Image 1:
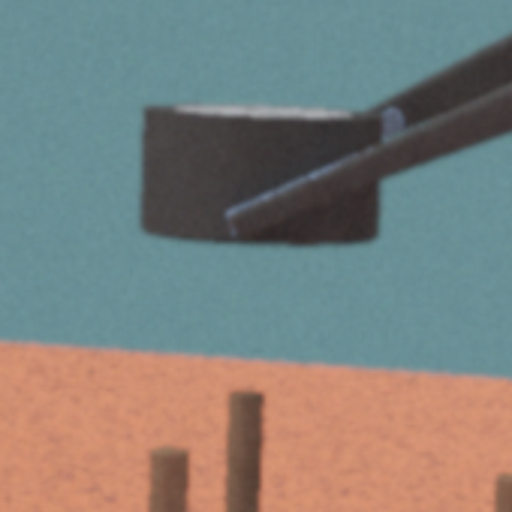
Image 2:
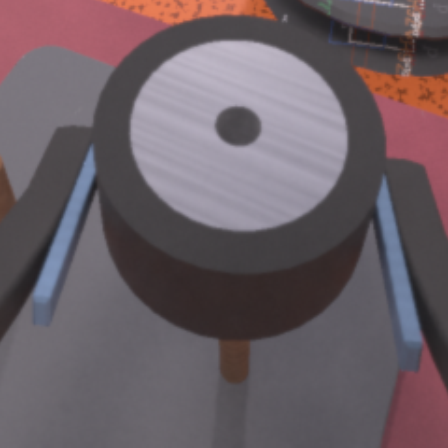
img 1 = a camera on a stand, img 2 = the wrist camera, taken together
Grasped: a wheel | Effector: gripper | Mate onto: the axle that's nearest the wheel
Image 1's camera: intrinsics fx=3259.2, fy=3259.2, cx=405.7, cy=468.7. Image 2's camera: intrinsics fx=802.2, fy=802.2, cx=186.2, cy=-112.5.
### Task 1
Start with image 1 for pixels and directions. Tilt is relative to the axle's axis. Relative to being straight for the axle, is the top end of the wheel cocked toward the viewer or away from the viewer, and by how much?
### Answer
Away from the viewer, 2°
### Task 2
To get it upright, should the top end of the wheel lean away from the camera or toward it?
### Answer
toward
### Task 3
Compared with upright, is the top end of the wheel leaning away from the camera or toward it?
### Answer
away
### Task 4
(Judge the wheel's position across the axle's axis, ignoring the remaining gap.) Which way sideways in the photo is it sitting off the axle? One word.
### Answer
right
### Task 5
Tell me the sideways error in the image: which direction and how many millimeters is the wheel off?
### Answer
Right, 1.4 mm
